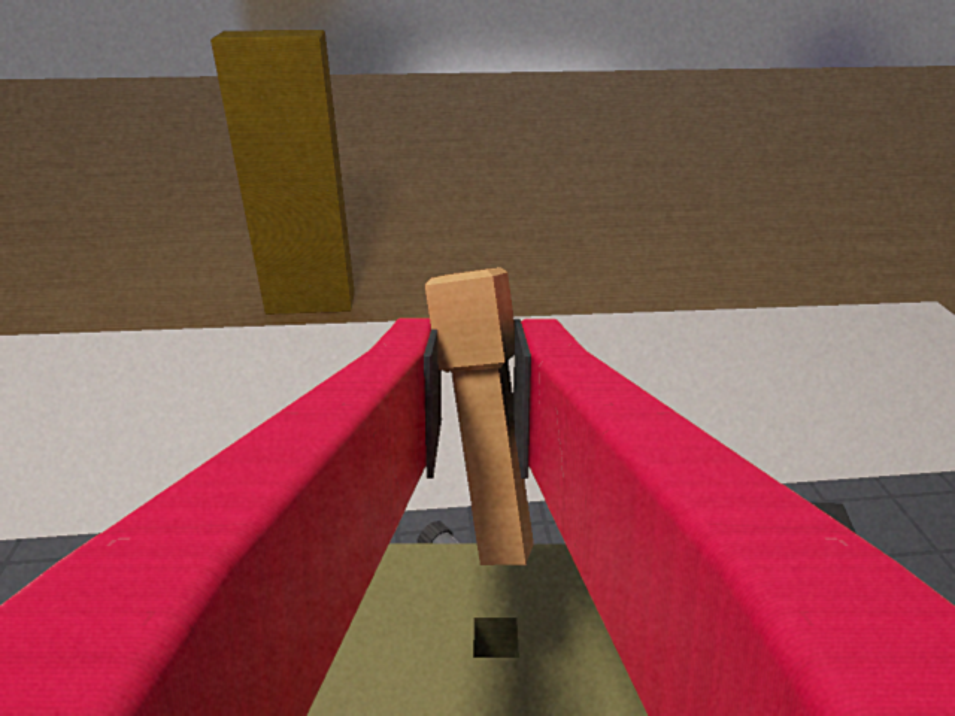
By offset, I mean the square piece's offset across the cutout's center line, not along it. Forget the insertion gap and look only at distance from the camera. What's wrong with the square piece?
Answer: Too close to the camera.
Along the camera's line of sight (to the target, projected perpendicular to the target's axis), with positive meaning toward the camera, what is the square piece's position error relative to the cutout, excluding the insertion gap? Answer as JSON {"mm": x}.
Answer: {"mm": 4.0}
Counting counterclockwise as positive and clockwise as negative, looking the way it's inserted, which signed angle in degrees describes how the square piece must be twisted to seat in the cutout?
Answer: 13°
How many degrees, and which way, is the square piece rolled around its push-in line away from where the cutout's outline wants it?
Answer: 13° clockwise.
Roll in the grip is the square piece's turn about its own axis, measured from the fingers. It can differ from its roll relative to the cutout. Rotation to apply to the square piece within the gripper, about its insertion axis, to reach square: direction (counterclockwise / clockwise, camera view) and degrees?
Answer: counterclockwise, 15°
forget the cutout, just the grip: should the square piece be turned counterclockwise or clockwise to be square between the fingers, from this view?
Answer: counterclockwise
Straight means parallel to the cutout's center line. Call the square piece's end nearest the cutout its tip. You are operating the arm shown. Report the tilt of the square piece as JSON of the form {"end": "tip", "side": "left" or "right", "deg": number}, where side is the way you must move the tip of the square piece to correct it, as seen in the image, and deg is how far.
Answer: {"end": "tip", "side": "left", "deg": 9}
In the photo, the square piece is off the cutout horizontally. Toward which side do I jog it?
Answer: The left side
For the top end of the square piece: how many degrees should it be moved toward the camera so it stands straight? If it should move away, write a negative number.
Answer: +25°
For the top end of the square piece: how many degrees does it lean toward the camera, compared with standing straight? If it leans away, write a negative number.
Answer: -25°
